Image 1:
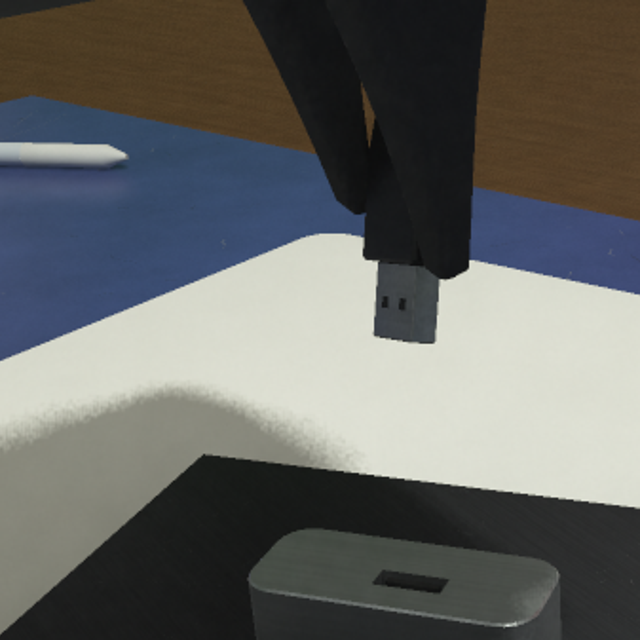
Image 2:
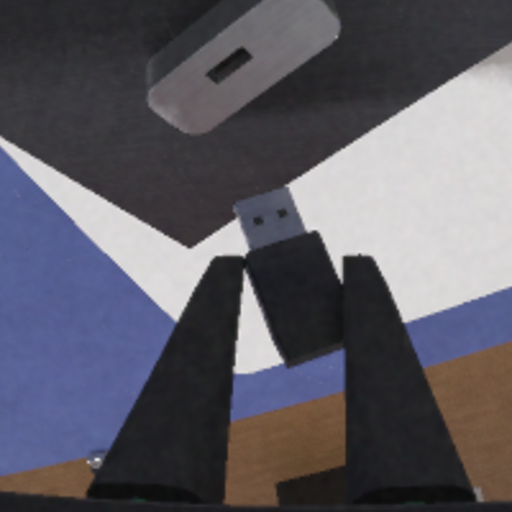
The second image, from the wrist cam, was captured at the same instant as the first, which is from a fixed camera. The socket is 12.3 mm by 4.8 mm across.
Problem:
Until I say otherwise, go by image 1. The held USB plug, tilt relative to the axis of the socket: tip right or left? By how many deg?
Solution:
left, 8°
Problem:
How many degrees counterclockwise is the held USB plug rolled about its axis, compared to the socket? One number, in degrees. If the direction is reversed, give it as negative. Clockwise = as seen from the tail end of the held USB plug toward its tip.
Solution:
-37
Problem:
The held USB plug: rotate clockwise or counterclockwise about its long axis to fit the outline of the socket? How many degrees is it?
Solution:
counterclockwise, 37°
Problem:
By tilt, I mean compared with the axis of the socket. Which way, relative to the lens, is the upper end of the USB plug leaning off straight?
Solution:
Away from the lens
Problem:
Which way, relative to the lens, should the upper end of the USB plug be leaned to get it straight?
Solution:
Toward the lens
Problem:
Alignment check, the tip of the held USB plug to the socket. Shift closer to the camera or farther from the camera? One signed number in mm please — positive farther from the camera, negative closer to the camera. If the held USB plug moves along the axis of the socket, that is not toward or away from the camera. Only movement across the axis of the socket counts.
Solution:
-4.1
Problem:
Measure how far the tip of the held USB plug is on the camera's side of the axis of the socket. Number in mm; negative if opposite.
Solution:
-4.1
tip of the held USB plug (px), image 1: (403, 340)
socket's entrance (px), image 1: (410, 581)
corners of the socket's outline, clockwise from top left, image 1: (382, 569), (449, 579), (439, 594), (371, 584)
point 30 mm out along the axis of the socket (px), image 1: (397, 419)
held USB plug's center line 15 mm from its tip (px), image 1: (410, 244)
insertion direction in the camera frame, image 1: [0.04, 0.89, 0.45]
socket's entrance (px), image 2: (229, 65)
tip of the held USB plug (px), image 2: (261, 198)
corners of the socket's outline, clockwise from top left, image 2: (204, 74), (241, 46), (254, 56), (217, 84)
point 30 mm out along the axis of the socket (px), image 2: (241, 148)
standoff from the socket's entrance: 41.8 mm
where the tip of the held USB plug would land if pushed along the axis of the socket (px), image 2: (240, 75)
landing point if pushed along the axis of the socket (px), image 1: (421, 568)
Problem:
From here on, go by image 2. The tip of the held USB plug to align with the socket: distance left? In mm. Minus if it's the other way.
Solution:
2.5
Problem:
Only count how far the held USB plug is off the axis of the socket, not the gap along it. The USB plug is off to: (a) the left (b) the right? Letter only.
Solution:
b
